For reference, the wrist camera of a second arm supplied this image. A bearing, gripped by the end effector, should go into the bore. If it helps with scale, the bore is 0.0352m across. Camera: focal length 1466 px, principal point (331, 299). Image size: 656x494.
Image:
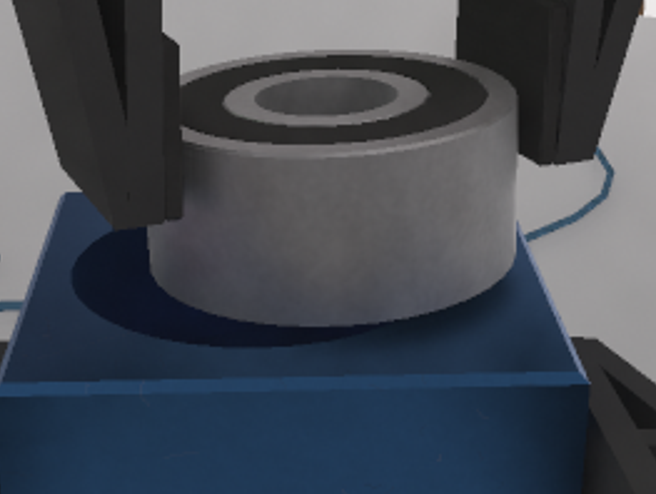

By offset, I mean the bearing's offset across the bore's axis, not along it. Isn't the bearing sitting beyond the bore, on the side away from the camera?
Yes
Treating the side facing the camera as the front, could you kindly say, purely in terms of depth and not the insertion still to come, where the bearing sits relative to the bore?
Behind it
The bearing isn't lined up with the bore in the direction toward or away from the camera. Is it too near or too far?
Too far
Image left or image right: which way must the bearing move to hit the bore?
Image left
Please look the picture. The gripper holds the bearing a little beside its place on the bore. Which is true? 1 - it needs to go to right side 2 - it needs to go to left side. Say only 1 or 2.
2
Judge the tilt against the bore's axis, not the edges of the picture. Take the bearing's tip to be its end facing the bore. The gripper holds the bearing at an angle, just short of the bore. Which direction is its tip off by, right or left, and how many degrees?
Right, 2 degrees
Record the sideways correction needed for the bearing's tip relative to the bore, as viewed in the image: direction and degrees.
Left, 2°
